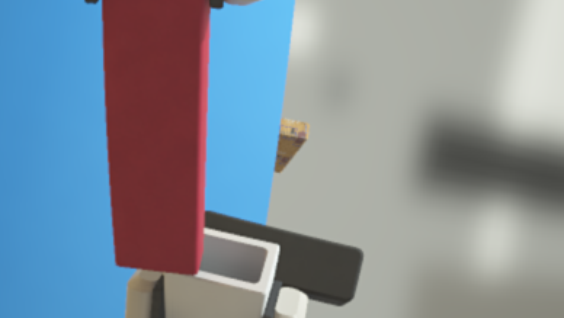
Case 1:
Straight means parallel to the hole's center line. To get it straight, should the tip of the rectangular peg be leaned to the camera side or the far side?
Lean it 11° to the far side.
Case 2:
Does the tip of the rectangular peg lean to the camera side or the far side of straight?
It leans to the camera side, by 11°.
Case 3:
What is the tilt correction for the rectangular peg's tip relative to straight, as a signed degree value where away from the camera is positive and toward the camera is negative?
+11°
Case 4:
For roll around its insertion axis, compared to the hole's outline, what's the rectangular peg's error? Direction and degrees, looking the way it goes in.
Counterclockwise 9°
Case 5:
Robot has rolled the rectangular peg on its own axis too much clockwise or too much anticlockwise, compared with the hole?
anticlockwise
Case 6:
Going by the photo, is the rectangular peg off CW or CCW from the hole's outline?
It's off 9° CCW.
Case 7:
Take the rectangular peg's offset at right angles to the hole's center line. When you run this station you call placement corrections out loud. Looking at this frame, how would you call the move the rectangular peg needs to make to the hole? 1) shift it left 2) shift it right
2
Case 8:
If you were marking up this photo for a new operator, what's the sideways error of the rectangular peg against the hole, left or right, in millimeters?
Left, 13.3 mm
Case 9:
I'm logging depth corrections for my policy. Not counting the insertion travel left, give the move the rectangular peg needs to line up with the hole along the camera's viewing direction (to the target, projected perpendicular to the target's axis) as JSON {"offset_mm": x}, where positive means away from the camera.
{"offset_mm": 2.1}
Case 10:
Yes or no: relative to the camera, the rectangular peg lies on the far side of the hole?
No
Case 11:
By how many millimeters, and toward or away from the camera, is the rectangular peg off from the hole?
2.1 mm toward the camera.
